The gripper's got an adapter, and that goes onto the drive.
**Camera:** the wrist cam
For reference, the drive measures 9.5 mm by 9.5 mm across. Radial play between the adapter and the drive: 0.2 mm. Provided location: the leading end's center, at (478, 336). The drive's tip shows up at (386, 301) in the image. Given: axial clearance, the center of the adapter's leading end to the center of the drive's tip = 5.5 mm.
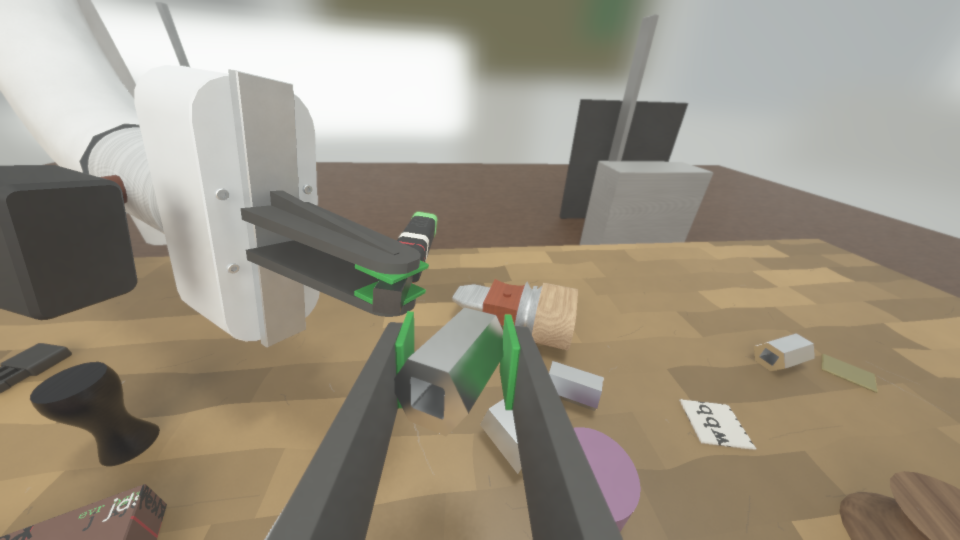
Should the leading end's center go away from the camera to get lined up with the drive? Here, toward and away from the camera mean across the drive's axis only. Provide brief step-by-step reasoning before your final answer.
Leading end at (478, 336), drive at (386, 301)
Gap along the axis ≈ 5.5 mm
Pushed straight on, it lands at (478, 327)
Its miss has a component of 9.6 px away from the camera
Scale that way ≈ 2.42 px/mm
Offset = 9.6 / 2.42 = 4.0 mm
So: No

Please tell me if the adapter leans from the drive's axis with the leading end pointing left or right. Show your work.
Leading end at (478, 336)
30 mm back along its center line: (433, 390)
If it were straight, that would be at (481, 405)
The difference has a component of 48.7 px left
At about 3.81 px/mm, that's 48.7 / 3.81 = 12.8 mm
Its back end leans asin(12.8 / 30) = 25° that way, so its leading end points right
So: Right

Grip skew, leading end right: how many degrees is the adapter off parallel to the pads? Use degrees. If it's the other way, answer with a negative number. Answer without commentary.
25

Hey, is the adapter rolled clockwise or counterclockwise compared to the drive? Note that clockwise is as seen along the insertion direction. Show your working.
Across its leading end, its midline runs from (450, 328) to (508, 345)
Matched to the drive, that would run from (451, 325) to (507, 348)
So it's rolled about 7° counterclockwise
So: Counterclockwise

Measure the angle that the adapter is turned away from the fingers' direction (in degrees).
25°

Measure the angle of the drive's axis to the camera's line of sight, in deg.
32°

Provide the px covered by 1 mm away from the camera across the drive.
2.5
